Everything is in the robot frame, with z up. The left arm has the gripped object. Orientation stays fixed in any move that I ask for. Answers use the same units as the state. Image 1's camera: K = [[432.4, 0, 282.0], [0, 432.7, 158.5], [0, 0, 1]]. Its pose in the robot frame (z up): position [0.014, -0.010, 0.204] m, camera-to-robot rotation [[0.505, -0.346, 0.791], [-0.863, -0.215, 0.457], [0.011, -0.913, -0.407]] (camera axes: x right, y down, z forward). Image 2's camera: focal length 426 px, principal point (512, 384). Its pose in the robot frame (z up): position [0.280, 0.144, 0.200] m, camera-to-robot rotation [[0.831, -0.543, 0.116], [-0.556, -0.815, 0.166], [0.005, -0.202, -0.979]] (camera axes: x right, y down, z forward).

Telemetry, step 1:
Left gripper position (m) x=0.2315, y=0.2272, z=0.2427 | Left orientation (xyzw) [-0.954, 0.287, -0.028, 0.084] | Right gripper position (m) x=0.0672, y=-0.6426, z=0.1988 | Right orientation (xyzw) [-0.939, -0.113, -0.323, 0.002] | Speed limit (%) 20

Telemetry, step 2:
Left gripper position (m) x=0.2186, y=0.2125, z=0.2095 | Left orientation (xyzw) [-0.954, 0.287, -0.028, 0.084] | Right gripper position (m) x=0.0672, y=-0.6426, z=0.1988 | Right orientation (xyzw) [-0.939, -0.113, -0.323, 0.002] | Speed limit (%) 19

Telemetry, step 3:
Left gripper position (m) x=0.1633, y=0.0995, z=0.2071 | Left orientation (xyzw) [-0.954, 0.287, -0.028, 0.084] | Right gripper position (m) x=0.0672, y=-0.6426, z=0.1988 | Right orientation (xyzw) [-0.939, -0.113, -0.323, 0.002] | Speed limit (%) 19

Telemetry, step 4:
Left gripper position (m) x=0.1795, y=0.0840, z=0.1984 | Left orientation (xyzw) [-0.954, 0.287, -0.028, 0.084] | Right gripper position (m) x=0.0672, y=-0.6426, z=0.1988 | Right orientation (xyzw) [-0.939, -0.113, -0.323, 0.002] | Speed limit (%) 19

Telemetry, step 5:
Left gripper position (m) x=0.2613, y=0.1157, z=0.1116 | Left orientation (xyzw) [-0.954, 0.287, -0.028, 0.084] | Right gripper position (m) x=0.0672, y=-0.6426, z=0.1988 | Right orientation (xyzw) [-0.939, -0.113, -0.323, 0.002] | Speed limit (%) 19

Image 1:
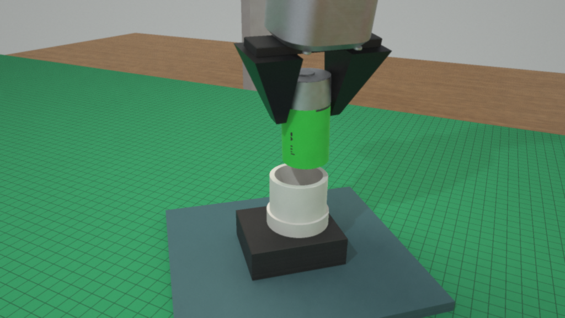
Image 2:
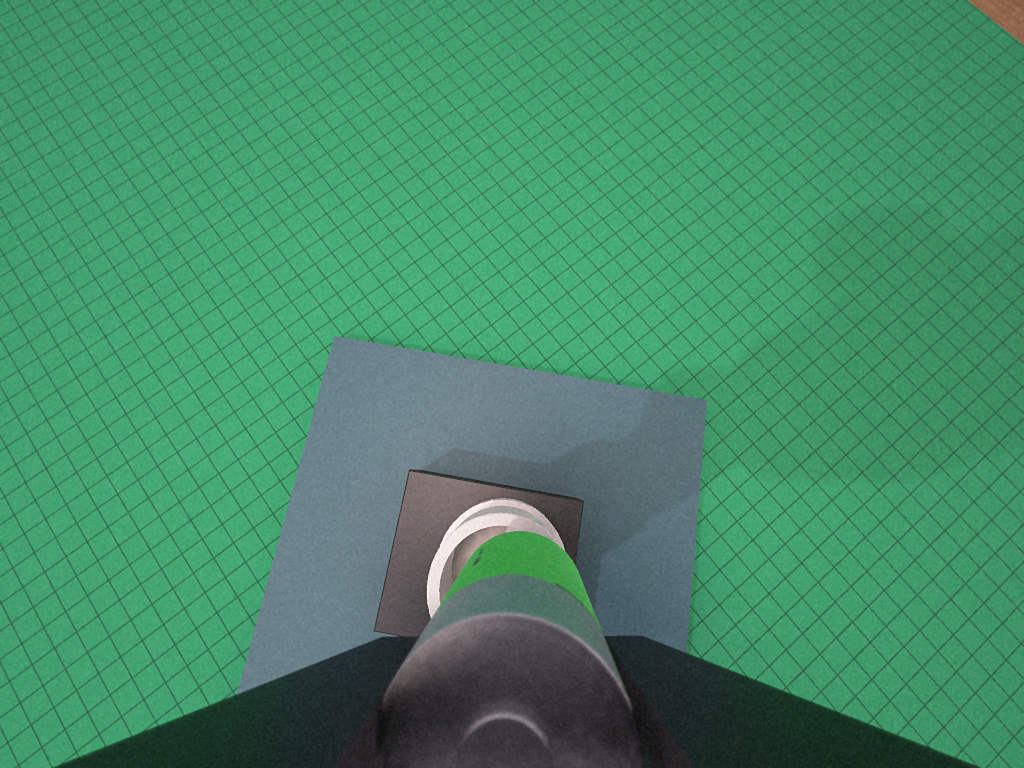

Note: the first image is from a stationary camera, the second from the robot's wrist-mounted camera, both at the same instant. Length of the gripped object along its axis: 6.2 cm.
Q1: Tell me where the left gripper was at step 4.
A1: x=0.1795, y=0.0840, z=0.1984
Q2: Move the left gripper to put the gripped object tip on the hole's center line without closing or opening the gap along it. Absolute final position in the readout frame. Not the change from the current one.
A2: x=0.2562, y=0.1180, z=0.1116
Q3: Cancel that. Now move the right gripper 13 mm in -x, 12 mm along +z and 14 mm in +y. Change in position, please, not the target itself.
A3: x=-0.0130, y=0.0140, z=0.0120
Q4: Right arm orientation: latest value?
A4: [-0.939, -0.113, -0.323, 0.002]
